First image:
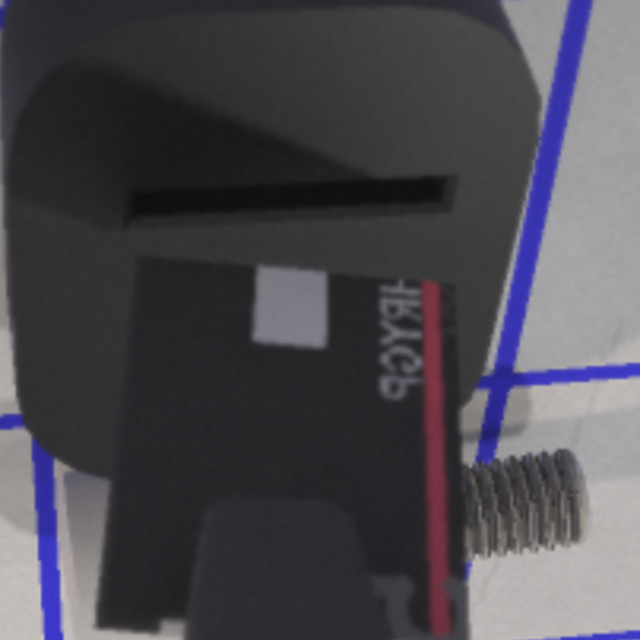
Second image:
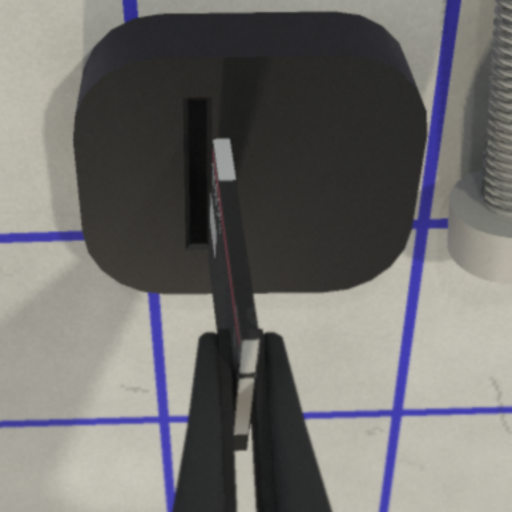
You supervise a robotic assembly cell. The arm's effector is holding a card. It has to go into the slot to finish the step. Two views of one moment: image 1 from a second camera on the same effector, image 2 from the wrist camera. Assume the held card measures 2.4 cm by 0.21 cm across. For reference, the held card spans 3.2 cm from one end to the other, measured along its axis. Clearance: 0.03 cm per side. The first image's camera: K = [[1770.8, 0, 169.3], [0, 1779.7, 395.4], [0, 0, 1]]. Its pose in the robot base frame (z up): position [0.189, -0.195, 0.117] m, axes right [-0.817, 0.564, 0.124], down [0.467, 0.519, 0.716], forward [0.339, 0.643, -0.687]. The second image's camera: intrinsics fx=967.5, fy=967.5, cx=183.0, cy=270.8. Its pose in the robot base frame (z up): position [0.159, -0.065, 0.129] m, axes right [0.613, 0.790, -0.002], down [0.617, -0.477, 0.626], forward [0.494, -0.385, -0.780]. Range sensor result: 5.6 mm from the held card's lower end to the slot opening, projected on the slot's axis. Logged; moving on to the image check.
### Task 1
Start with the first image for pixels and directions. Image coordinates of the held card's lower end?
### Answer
(294, 277)
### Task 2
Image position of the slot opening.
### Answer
(291, 202)
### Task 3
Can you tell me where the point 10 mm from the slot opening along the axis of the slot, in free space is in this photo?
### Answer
(315, 290)
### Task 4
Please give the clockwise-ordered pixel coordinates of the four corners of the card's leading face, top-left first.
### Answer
(137, 252), (455, 282), (450, 301), (136, 272)
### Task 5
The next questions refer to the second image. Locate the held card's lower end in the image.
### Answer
(217, 203)
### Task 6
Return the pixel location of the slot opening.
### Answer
(198, 178)
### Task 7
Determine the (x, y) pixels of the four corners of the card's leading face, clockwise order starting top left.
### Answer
(213, 138), (229, 137), (222, 259), (208, 260)
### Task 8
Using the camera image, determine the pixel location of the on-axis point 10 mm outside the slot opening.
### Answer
(198, 219)
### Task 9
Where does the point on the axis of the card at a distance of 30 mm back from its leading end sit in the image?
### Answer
(242, 385)
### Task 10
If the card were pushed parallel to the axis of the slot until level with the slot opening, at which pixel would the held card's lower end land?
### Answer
(216, 180)
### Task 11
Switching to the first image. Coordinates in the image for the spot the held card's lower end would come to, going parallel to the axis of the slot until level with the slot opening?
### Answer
(282, 229)
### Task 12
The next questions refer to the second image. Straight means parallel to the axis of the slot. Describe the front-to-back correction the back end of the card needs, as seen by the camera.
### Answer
Leaning toward the camera
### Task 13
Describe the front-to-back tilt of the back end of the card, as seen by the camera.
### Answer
Leaning away from the camera
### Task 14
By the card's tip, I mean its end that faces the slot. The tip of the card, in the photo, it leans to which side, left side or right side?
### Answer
left
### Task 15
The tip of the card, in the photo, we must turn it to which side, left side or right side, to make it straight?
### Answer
right
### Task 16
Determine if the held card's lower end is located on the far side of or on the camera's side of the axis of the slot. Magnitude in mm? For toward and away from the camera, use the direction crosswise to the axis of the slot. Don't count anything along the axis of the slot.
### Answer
far side, 0.6 mm
